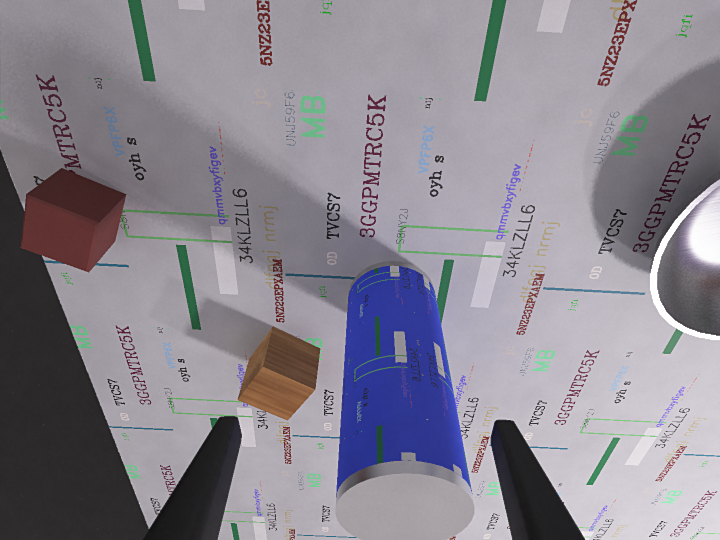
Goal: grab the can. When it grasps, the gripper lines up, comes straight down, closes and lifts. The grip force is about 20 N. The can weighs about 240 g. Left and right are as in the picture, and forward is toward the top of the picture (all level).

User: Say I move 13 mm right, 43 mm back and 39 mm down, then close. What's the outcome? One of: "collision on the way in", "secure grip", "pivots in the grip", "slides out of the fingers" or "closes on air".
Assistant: secure grip

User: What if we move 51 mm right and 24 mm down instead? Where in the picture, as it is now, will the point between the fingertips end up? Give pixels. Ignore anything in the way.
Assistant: (515, 370)

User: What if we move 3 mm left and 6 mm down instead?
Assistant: (357, 413)

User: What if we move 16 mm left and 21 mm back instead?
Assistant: (316, 468)
